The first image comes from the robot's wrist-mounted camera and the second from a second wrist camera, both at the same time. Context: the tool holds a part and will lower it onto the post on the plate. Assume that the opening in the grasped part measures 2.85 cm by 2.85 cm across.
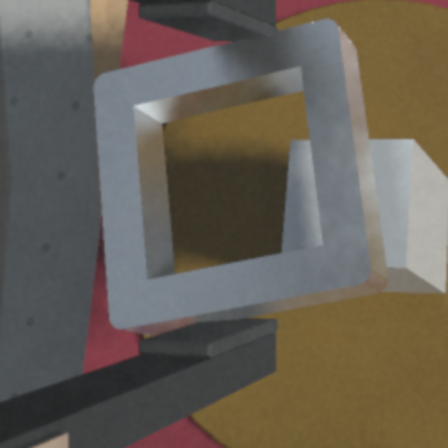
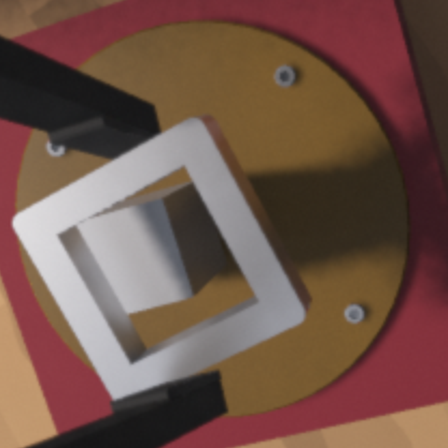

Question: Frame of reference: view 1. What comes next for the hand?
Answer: Turn the part 12° clockwise, as seen from its rear end. Move the part 13.1 mm to the right. Then push it straight on.

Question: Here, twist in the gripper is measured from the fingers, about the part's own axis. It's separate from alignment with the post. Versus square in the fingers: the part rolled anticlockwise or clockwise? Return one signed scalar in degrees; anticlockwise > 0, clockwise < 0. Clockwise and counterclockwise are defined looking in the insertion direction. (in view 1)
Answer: 12
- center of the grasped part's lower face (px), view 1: (248,187)
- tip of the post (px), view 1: (346,202)
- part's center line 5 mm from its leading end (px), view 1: (236,180)
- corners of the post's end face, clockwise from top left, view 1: (290,140), (413,139), (406,267), (280,265)
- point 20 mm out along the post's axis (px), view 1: (308,174)
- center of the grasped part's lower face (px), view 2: (171,256)
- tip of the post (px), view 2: (130,260)
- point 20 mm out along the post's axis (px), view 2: (95,283)
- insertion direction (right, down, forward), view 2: [0.16, -0.22, 0.96]
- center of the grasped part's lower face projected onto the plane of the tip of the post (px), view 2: (187,245)
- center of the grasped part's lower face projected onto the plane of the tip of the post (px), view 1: (273,202)

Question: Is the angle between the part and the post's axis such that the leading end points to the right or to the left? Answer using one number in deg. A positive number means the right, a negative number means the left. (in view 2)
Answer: 0

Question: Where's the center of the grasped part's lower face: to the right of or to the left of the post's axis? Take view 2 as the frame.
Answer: right

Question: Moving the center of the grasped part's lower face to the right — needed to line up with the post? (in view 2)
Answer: no
